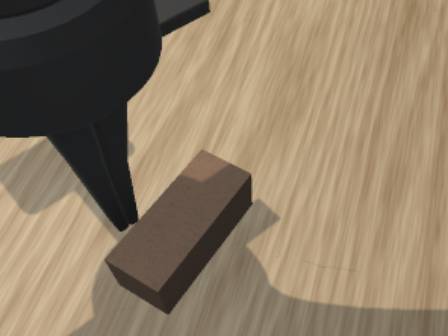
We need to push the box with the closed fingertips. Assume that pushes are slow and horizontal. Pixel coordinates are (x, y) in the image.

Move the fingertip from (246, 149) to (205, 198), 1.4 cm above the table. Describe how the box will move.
It slides along with almost no turn.
